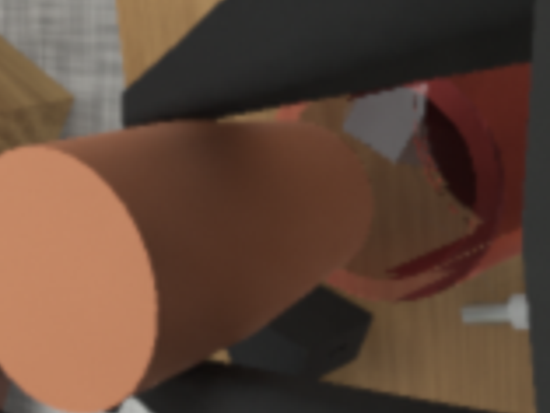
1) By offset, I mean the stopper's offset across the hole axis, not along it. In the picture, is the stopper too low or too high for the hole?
It's too high in the picture.
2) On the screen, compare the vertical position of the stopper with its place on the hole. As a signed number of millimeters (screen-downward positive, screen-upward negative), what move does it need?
+1 mm
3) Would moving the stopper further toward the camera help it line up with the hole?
Yes
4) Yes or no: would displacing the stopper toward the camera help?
Yes
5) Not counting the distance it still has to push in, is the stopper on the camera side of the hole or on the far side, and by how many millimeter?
On the far side, 3 mm.
